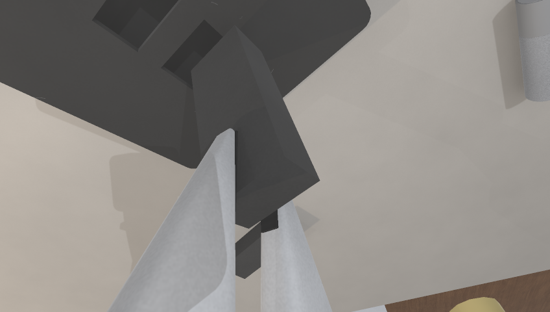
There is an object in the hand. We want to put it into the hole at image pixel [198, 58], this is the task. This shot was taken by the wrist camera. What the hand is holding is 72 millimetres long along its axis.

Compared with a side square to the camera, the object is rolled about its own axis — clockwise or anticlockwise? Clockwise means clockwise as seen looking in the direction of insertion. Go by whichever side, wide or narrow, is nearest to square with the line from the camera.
Anticlockwise
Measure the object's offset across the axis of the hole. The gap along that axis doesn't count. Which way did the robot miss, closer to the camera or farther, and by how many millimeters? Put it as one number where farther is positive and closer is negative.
-1.8 mm
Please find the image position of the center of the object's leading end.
(226, 60)
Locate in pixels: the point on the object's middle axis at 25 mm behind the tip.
(235, 94)
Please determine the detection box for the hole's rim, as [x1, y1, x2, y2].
[160, 19, 236, 91]
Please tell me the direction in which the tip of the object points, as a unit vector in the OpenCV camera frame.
[-0.25, -0.72, 0.65]
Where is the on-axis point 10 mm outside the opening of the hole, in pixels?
(200, 70)
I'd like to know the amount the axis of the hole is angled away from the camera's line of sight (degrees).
28
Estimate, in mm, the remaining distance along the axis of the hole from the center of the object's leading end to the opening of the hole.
9.2 mm
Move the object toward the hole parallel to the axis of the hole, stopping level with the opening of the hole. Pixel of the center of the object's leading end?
(223, 50)
